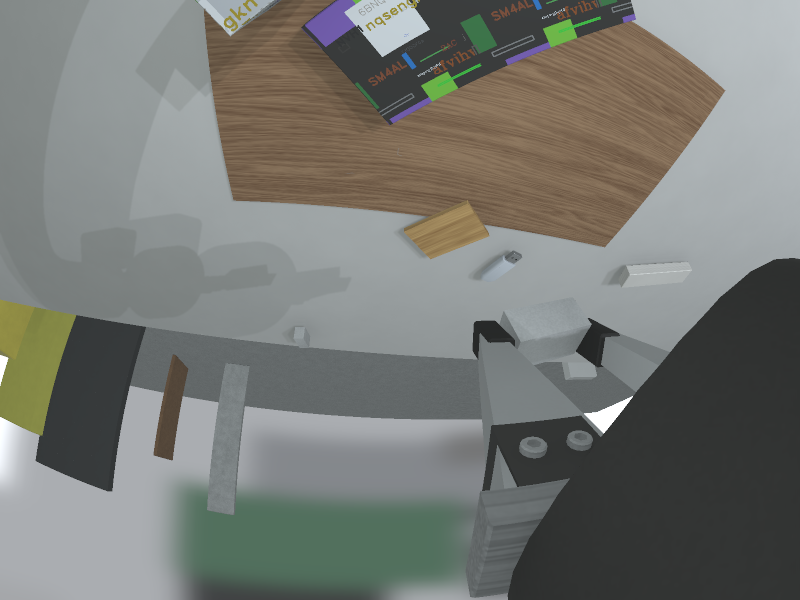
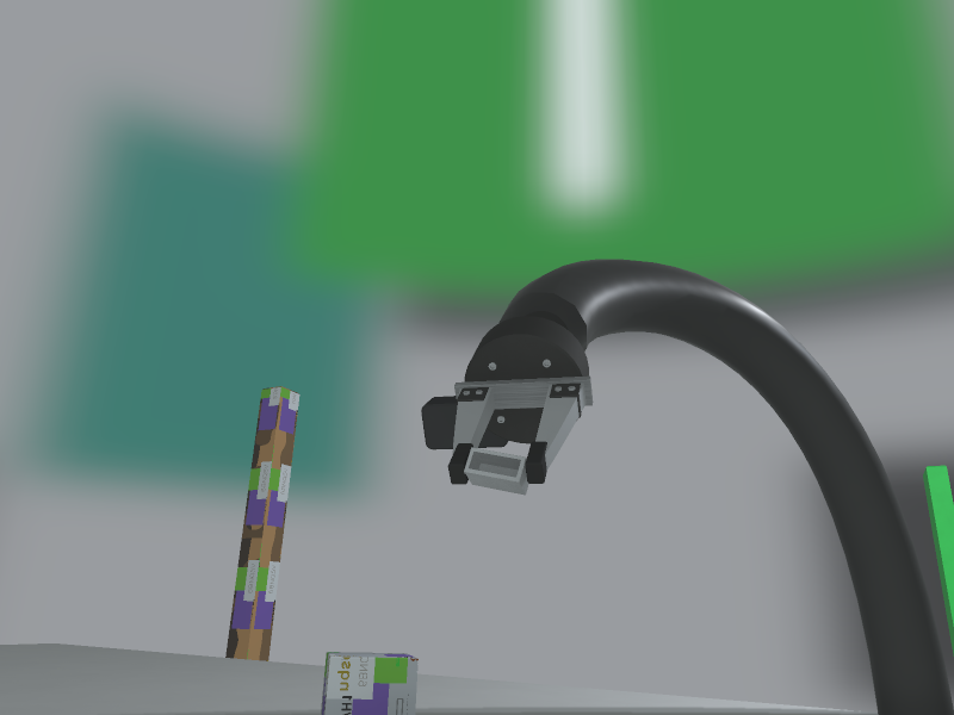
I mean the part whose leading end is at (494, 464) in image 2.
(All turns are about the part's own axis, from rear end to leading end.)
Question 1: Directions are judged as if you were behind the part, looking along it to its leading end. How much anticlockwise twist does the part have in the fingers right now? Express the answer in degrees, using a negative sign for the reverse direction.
12

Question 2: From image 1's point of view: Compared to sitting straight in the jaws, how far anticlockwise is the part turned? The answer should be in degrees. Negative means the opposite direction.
12

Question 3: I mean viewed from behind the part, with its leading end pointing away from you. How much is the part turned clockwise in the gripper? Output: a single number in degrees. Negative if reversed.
-12

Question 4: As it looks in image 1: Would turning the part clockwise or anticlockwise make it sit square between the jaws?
clockwise

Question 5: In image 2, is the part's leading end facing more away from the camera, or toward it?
toward
